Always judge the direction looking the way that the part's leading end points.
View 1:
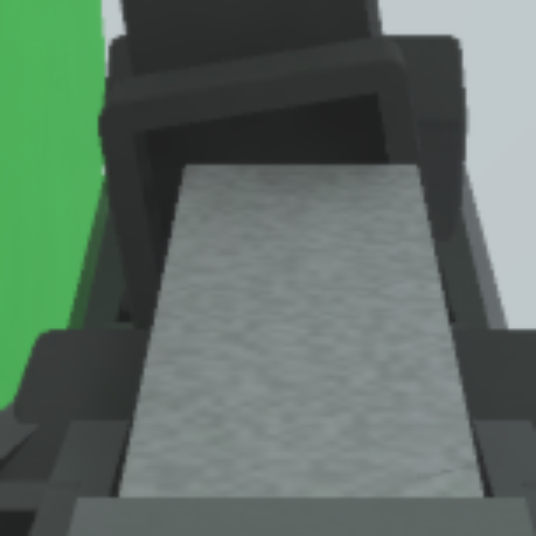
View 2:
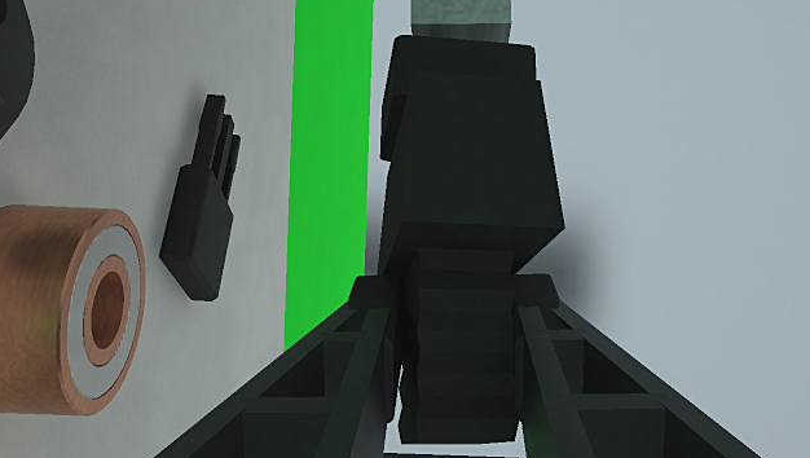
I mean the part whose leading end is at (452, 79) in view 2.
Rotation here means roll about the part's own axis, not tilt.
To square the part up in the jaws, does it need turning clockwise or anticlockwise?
Anticlockwise
